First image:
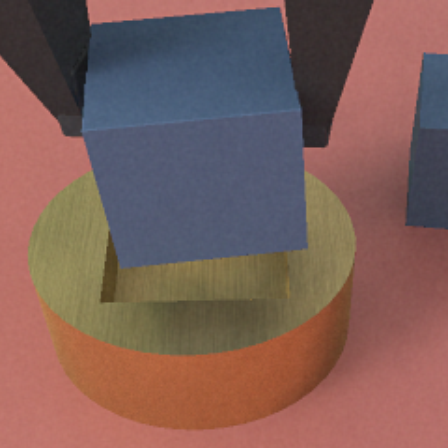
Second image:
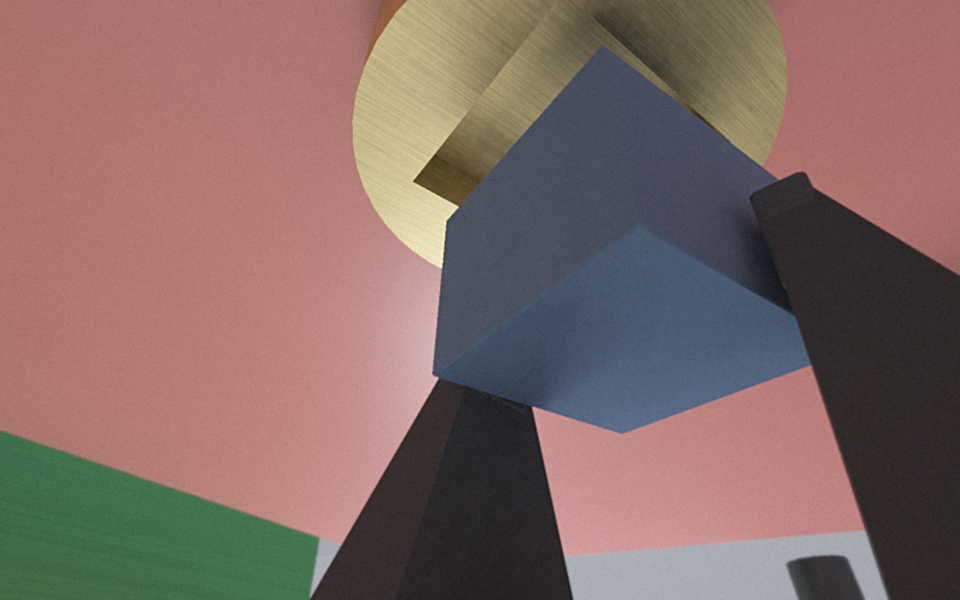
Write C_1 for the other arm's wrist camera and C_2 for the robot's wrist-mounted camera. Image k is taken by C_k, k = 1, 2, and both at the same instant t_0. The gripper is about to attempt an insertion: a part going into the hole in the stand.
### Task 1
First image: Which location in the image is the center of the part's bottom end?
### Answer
(210, 202)
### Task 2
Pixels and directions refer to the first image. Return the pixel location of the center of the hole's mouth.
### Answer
(197, 239)
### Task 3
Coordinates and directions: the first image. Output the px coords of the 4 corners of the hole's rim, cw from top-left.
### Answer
(114, 187), (281, 184), (290, 298), (99, 302)
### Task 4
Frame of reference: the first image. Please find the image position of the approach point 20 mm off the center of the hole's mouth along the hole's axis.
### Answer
(190, 172)
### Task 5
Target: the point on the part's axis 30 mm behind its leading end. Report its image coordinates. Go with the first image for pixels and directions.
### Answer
(191, 83)
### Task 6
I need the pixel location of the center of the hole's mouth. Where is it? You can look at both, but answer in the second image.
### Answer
(565, 162)
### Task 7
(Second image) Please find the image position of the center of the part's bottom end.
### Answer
(602, 200)
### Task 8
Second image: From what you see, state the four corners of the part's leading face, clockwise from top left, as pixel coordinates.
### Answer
(602, 43), (779, 179), (603, 293), (446, 219)
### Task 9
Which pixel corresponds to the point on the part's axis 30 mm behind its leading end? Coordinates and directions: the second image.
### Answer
(624, 338)
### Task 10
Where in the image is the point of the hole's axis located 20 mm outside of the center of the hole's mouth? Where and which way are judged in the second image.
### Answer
(577, 231)
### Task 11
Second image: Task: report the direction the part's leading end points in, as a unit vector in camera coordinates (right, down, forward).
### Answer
[0.03, -0.82, 0.57]
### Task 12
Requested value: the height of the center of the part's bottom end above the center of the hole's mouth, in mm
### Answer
13.7 mm
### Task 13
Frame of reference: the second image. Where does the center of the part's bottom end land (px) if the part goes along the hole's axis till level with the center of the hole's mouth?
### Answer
(592, 155)
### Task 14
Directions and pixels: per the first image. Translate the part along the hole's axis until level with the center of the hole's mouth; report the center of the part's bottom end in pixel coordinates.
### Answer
(214, 247)
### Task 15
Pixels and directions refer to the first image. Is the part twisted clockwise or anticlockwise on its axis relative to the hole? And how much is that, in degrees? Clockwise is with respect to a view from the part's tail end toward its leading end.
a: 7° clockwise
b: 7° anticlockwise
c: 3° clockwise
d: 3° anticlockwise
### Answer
d
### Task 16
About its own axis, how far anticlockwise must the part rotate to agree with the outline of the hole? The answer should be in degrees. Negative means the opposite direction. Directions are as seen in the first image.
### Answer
-3
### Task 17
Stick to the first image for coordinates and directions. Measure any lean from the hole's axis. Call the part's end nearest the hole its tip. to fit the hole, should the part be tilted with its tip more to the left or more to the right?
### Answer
left
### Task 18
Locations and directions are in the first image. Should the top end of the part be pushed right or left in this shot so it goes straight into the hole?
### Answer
Right.
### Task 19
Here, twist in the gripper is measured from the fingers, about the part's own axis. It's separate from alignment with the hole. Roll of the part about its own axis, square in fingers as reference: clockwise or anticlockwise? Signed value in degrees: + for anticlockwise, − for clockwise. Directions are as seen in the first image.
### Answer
14
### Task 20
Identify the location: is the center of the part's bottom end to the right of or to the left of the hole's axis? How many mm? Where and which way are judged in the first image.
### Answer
Right, 4.2 mm
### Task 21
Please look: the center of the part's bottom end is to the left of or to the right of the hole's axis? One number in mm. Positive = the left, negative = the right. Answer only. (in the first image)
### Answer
-4.2
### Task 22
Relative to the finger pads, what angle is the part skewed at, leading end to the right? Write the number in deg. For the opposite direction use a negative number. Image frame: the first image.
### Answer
0
